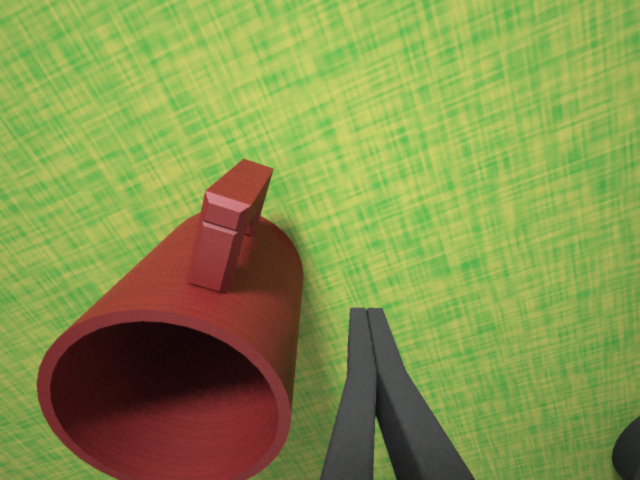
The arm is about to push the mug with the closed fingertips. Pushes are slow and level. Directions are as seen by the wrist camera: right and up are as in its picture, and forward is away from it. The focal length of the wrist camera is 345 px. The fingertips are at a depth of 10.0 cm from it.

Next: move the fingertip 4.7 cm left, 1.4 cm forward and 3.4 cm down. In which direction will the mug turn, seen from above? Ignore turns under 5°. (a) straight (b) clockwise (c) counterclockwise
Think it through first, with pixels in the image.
The push goes from [364, 326] to [217, 418].
In the image, it goes mostly left.
The center of mass is at [216, 304]. Projected to the push's height, it's at [184, 369].
The push's line passes below the center of mass.
Pushing left, below the center of mass, turns it clockwise.
Answer: b

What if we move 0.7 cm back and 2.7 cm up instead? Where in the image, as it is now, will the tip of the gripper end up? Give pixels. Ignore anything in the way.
[368, 231]

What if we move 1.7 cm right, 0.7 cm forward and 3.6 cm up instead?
[417, 206]
